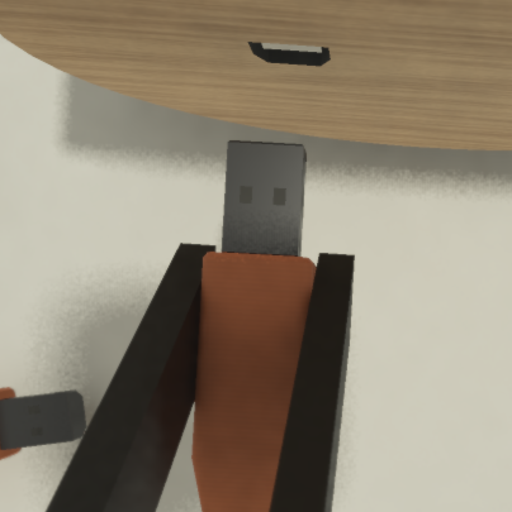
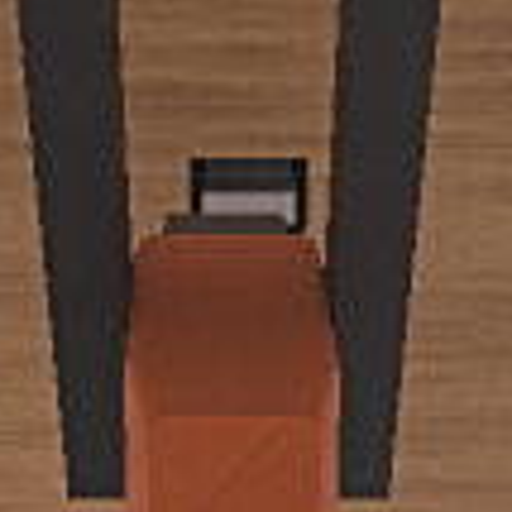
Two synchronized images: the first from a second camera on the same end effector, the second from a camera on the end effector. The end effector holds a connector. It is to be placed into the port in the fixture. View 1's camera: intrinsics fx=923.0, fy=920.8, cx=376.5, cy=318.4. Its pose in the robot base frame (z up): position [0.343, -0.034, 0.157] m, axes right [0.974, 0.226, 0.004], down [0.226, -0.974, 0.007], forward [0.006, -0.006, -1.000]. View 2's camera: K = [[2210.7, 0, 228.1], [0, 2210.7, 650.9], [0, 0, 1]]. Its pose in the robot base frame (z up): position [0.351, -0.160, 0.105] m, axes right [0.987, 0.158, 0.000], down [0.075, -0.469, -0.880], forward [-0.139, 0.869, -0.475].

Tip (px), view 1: (269, 148)
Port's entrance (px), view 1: (291, 54)
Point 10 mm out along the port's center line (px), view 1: (285, 147)
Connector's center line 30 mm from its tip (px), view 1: (254, 423)
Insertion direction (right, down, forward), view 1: [0.07, -1.00, -0.01]
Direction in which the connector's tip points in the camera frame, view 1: [0.06, -1.00, 0.01]
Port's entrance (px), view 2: (249, 211)
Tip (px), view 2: (224, 266)
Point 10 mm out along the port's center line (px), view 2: (250, 256)
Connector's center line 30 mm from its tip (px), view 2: (231, 433)
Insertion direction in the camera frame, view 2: [0.00, -0.47, 0.88]
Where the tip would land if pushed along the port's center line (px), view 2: (225, 220)
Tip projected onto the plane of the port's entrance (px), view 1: (276, 55)
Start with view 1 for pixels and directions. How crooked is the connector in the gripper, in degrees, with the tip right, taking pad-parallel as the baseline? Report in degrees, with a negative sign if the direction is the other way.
-1
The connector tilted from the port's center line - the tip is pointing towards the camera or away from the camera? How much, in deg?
Away, 1°
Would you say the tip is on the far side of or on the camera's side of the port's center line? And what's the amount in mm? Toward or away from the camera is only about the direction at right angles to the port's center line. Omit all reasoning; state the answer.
Far side, 1 mm
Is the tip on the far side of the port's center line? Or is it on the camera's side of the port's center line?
Far side
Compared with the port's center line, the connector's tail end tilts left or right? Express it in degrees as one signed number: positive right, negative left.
1
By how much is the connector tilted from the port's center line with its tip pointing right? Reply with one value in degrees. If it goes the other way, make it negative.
-1
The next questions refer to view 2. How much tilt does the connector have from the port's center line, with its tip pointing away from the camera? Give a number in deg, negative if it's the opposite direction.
1
